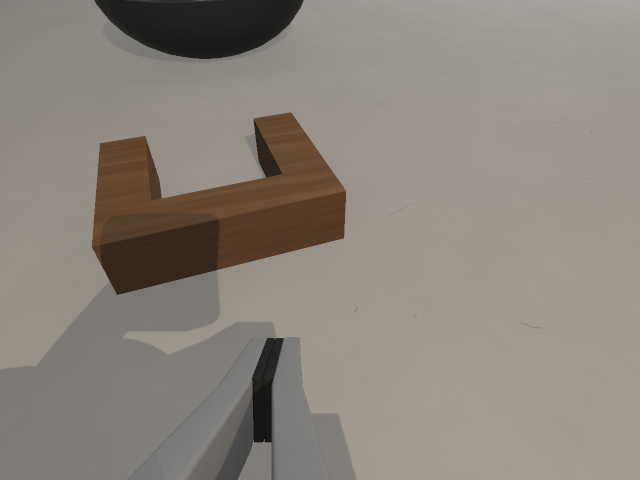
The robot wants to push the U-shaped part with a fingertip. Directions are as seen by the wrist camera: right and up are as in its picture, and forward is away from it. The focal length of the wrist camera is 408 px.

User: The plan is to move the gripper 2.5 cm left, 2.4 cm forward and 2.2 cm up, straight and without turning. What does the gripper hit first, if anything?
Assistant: Nothing

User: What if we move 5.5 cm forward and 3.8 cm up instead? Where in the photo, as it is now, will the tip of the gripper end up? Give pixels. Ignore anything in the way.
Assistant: [290, 230]

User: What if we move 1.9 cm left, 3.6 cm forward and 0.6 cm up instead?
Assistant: [234, 316]

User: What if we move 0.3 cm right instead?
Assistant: [287, 364]

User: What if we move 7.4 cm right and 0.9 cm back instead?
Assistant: [560, 373]

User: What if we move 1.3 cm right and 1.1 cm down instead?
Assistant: [323, 403]

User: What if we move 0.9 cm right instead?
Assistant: [309, 363]
